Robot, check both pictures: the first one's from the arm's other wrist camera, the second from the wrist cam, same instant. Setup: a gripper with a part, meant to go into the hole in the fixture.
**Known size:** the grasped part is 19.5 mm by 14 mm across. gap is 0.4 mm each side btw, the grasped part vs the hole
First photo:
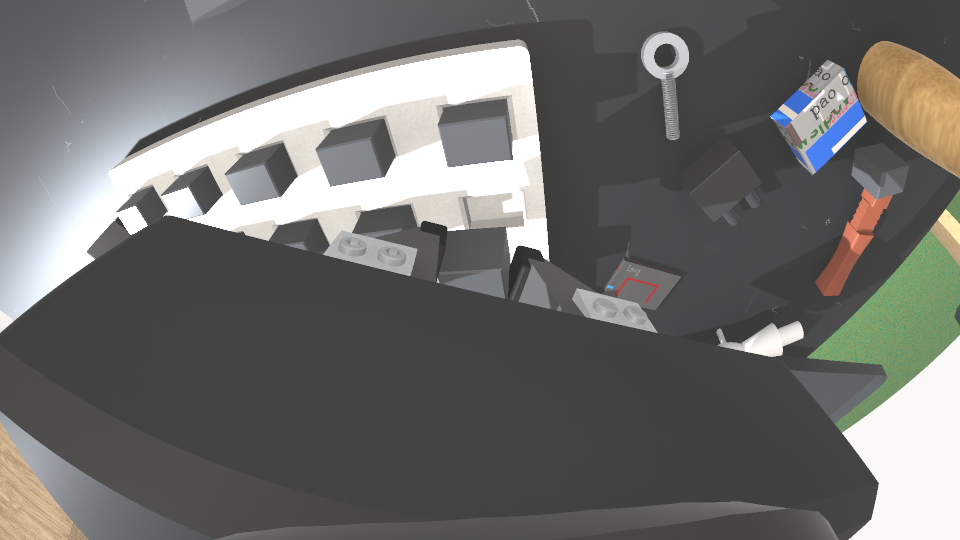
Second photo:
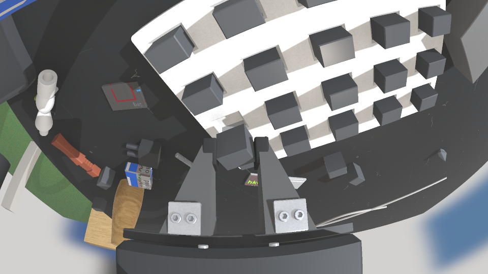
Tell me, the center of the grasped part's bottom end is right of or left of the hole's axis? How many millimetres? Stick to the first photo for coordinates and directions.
4 mm left

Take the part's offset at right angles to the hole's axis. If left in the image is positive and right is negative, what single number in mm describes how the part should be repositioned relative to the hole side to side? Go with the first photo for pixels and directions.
-4 mm

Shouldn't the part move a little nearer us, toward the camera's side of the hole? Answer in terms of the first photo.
Yes

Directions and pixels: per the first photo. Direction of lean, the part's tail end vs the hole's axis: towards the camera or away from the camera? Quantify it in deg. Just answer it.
0.6° away

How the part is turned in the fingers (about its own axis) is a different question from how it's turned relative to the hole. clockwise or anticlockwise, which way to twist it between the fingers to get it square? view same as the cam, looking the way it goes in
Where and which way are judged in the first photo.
clockwise

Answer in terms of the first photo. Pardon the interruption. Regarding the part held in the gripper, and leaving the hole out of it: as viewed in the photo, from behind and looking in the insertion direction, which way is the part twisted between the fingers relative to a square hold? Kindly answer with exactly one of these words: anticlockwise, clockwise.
anticlockwise
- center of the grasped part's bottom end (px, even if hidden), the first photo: (479, 244)
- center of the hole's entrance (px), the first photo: (494, 214)
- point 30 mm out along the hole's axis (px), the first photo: (491, 272)
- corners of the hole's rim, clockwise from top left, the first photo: (462, 200), (520, 193), (524, 228), (469, 233)
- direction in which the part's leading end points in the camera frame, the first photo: [0.10, -0.68, 0.73]
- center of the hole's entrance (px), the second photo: (229, 124)
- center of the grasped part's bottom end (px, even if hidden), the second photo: (234, 135)
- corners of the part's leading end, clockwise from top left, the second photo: (217, 133), (243, 123), (251, 136), (226, 145)
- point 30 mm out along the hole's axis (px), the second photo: (229, 159)
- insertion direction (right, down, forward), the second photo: [-0.04, -0.75, 0.66]
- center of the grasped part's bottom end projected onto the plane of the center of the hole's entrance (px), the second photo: (234, 120)
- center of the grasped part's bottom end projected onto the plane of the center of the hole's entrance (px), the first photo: (481, 220)
